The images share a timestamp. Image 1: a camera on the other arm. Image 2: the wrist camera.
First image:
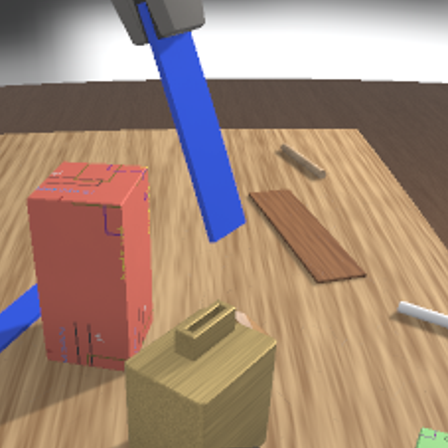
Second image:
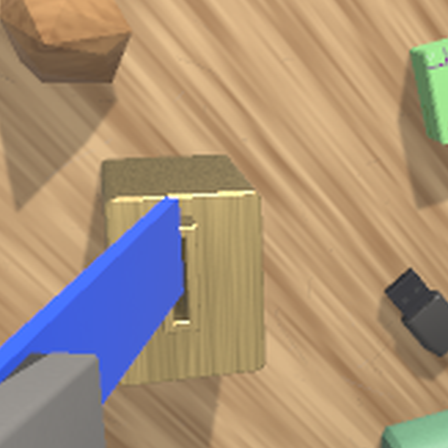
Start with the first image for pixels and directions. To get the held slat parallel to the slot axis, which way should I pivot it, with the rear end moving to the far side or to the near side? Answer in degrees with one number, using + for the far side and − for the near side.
-11
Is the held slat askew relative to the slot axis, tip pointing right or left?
right
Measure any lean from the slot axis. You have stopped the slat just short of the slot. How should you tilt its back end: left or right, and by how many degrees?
Right, 16°
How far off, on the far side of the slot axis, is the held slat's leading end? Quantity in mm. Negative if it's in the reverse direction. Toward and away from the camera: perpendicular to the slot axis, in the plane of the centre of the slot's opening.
15.2
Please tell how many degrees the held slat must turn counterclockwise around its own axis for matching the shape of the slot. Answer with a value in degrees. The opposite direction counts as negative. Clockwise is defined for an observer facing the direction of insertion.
0
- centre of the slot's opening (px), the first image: x=206, y=317
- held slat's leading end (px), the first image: x=228, y=232
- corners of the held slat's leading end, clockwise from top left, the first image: x=209, y=243, x=240, y=223, x=246, y=222, x=215, y=242
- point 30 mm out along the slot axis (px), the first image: x=207, y=245
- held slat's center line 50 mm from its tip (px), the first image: x=190, y=101
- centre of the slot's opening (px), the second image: x=180, y=280
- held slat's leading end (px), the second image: x=174, y=244
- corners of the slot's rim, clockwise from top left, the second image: x=170, y=239, x=185, y=238, x=189, y=321, x=175, y=322
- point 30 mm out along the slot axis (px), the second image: x=194, y=324
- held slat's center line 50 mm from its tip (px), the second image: x=90, y=341
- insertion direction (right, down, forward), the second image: [-0.32, -0.26, 0.91]
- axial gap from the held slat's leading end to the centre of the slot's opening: 27.5 mm
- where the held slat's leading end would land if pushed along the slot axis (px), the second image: x=163, y=213
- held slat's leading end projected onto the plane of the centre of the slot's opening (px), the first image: x=226, y=296
